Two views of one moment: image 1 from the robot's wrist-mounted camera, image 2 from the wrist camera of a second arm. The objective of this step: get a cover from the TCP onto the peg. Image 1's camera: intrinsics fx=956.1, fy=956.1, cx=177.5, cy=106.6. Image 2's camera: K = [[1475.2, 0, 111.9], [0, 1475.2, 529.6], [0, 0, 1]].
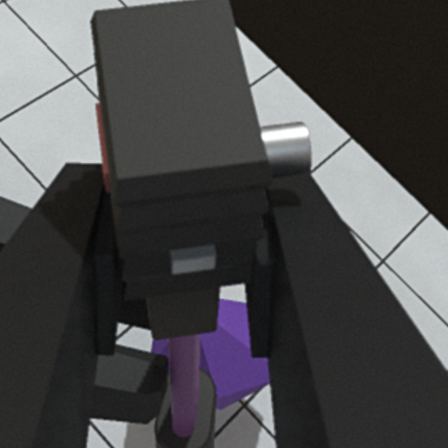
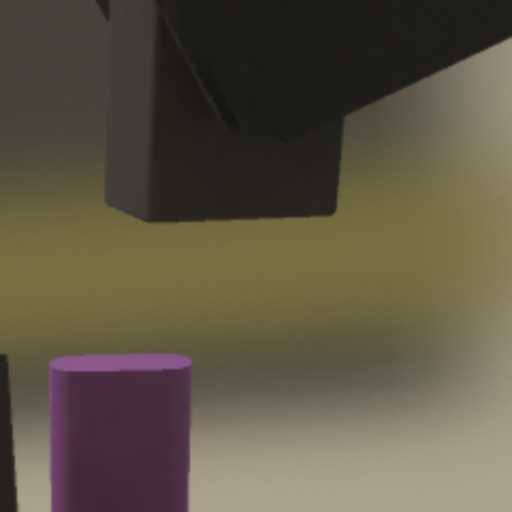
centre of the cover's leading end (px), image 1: [176, 283]
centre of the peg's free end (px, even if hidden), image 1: [183, 275]
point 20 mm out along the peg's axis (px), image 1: [182, 202]
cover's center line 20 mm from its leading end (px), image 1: [176, 207]
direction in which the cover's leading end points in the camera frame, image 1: [0.00, 0.59, 0.81]
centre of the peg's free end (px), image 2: [120, 362]
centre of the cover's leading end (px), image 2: [219, 210]
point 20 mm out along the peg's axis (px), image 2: [122, 88]
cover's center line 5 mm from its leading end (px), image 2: [223, 140]
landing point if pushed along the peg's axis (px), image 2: [214, 360]
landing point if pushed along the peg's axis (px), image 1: [177, 320]

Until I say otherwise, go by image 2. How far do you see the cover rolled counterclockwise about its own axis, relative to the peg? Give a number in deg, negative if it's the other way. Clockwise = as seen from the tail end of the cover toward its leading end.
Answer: 17

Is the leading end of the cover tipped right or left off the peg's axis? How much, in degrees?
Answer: left, 2°

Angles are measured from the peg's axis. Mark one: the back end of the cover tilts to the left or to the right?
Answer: right

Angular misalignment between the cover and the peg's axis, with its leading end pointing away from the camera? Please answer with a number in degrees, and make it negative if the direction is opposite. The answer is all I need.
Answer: -1

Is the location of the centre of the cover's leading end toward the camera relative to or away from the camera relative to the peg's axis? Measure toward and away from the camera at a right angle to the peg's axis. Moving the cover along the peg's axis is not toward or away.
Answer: away

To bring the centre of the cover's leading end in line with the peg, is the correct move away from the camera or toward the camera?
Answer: toward

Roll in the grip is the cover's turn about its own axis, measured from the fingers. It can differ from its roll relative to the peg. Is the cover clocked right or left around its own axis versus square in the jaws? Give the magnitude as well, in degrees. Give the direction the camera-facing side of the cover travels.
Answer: right, 10°
